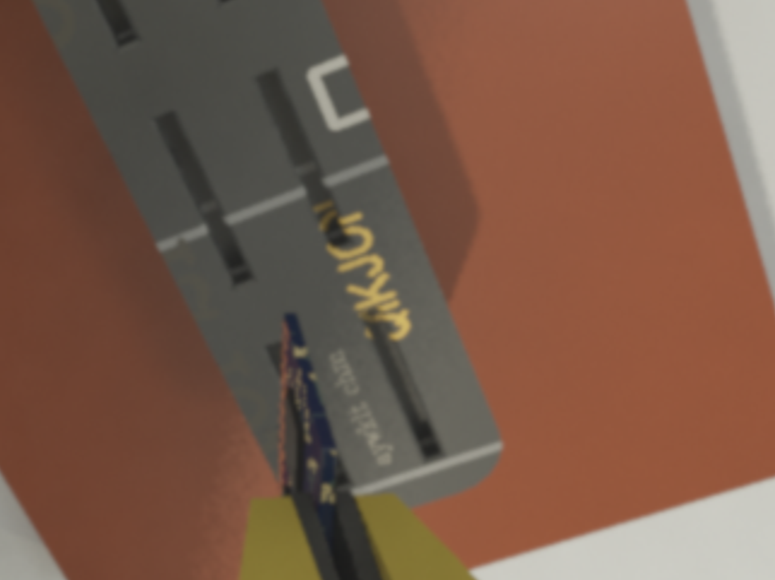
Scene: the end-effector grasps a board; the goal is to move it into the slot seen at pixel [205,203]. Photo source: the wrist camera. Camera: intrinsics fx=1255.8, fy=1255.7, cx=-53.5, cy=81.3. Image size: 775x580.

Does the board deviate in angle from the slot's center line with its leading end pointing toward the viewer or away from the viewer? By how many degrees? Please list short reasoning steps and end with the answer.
Leading end at (286, 417)
10 mm back along its center line: (297, 462)
If it were straight, that would be at (301, 470)
The difference has a component of 7.9 px toward the viewer
At about 6.25 px/mm, that's 7.9 / 6.25 = 1.3 mm
Its rear end leans asin(1.3 / 10) = 7° that way, so its leading end points away from the viewer
Final answer: 7° away
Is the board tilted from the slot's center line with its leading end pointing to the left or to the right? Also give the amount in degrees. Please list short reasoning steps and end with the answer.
Leading end at (286, 417)
10 mm back along its center line: (297, 462)
If it were straight, that would be at (301, 470)
The difference has a component of 2.0 px to the left
At about 8.16 px/mm, that's 2.0 / 8.16 = 0.2 mm
Its rear end leans asin(0.2 / 10) = 1° that way, so its leading end points to the right
Final answer: 1° right
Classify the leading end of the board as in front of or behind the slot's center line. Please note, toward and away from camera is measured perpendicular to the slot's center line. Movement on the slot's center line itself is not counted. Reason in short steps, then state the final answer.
Leading end at (286, 417), slot at (205, 203)
Gap along the axis ≈ 35.3 mm
Pushed straight in, it lands at (243, 270)
Its miss has a component of 73.9 px away from the viewer
Scale that way ≈ 5.47 px/mm
Offset = 73.9 / 5.47 = 13.5 mm
Final answer: behind
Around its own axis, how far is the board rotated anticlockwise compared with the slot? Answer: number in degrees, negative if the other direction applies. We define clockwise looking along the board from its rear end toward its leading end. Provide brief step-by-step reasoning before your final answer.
Across its leading end, its midline runs from (280, 417) to (292, 417)
Matched to the slot, that would run from (280, 419) to (292, 415)
So it's rolled about 23° clockwise
Final answer: -23
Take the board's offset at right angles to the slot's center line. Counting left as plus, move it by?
3.0 mm
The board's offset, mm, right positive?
3.0 mm
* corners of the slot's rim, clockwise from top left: (154, 121), (172, 113), (253, 281), (235, 288)
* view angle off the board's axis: 33°
